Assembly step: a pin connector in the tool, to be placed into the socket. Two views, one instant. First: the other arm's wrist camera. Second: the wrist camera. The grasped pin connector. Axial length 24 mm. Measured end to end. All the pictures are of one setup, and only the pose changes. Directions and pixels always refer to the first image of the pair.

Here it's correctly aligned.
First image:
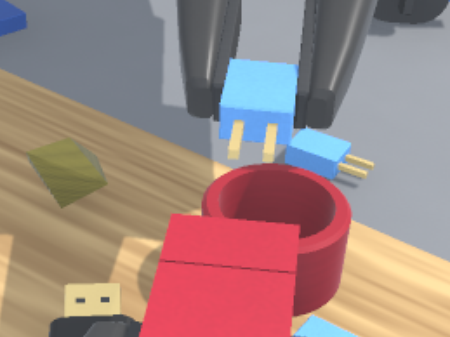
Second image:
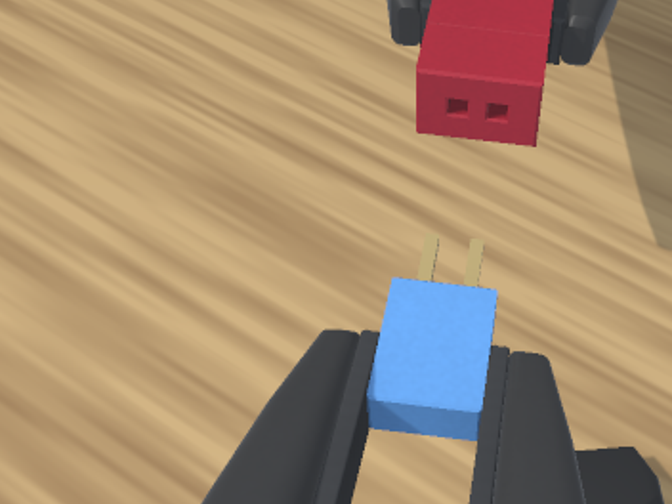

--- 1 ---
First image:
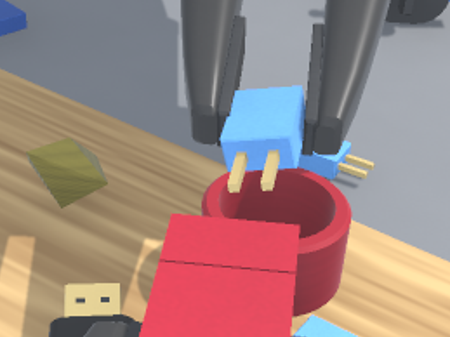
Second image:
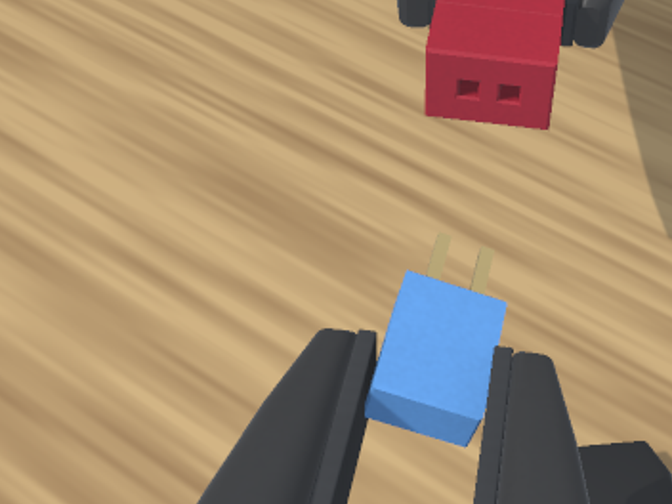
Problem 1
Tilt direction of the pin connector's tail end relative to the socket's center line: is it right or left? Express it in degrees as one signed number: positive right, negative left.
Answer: 3

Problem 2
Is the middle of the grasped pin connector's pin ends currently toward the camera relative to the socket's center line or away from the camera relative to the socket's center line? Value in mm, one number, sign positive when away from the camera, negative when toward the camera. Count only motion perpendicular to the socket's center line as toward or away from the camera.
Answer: 4.6

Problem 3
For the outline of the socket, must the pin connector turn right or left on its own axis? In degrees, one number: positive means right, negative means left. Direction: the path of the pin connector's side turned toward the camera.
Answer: 13
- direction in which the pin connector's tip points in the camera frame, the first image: [-0.12, 0.67, -0.73]

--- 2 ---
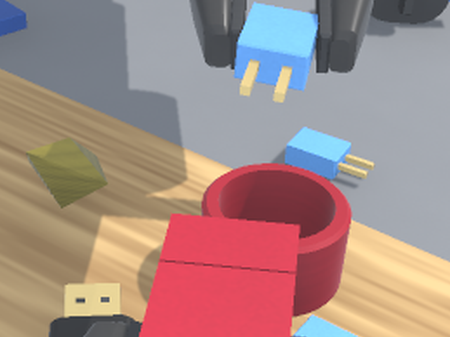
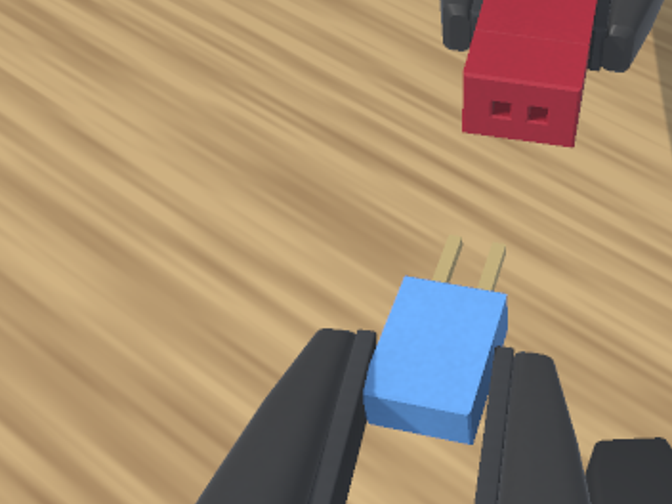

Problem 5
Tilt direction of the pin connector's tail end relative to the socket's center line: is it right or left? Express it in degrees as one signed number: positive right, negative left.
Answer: 5

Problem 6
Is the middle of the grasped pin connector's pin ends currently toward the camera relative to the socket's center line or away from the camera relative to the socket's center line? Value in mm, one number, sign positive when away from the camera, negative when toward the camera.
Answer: -6.2

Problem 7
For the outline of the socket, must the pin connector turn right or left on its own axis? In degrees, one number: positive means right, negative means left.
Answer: -4
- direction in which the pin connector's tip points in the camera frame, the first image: [-0.13, 0.64, -0.75]

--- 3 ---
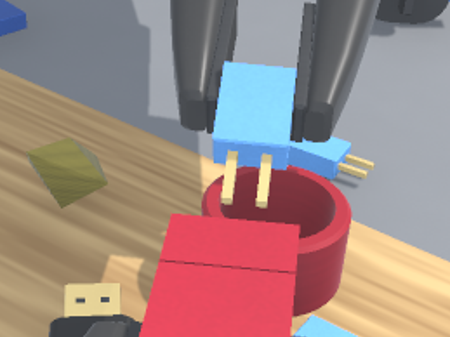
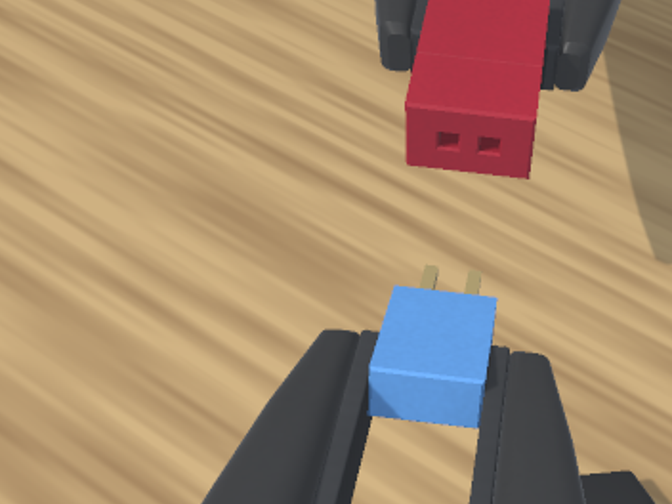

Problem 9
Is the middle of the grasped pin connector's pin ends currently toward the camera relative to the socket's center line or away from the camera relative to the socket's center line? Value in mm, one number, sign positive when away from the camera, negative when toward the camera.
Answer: 4.6

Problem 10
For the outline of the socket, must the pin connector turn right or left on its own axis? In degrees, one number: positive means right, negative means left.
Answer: 0
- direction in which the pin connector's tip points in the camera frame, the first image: [-0.08, 0.88, -0.48]
